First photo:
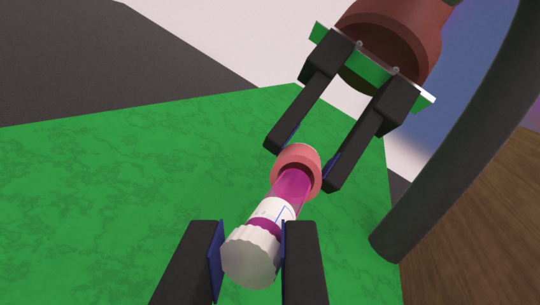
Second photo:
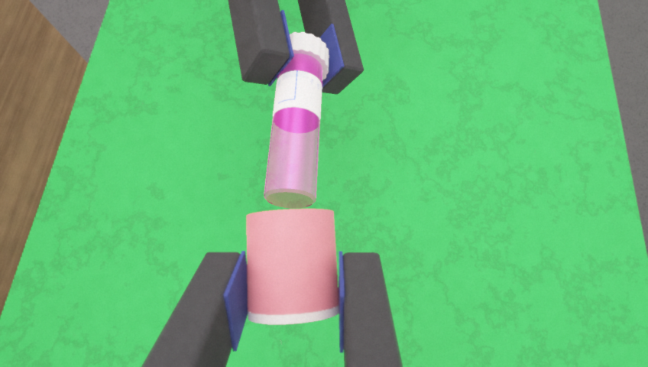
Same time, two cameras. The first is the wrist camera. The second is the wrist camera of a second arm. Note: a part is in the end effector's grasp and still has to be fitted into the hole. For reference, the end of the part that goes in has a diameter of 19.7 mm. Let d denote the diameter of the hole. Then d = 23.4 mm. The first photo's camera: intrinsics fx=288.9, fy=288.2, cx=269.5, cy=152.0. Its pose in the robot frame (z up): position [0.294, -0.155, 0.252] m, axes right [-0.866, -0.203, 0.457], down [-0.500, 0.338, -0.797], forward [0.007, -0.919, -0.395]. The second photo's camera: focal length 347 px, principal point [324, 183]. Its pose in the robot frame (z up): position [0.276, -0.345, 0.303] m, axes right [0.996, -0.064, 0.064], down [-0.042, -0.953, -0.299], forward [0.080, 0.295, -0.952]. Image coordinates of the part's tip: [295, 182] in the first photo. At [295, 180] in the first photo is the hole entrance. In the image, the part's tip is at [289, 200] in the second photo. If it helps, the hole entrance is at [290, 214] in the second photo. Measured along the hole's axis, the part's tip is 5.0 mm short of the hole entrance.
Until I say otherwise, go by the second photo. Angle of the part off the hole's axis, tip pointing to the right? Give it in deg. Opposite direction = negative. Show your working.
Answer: Tip at [289, 200]
50 mm back along its center line: [298, 92]
If it were straight, that would be at [285, 77]
The difference has a component of 13.7 px to the right
At about 2.41 px/mm, that's 13.7 / 2.41 = 5.7 mm
Its back end leans asin(5.7 / 50) = 7° that way, so its tip points to the left
=> -7
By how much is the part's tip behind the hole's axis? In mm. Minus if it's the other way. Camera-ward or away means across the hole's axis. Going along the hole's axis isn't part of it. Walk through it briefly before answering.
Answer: The second photo: tip at [289, 200], hole at [290, 214]
The first photo: tip at [295, 182], hole at [295, 180]
Let g be the gap along the axis, d the offset away from the second photo's camera, and s the offset to the right in the second photo
s ≈ -0.1 mm
In the second photo it looks 5.0 mm out along the axis: 1.0 g - 0.1 d = 5.0
In the first photo it looks 1.5 mm out along the axis: 0.34 g + 0.89 d - 0.3 s = 1.5
Solving: g = 5.0 mm, d = -0.2 mm
=> -0.2
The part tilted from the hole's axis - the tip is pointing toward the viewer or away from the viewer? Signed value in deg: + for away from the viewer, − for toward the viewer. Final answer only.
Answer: -12
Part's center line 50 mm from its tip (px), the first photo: [266, 232]
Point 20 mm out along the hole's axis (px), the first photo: [293, 192]
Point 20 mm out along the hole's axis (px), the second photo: [288, 162]
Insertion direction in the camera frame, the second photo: [0.06, 0.98, -0.18]
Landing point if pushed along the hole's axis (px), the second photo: [290, 214]
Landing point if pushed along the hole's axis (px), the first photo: [295, 179]
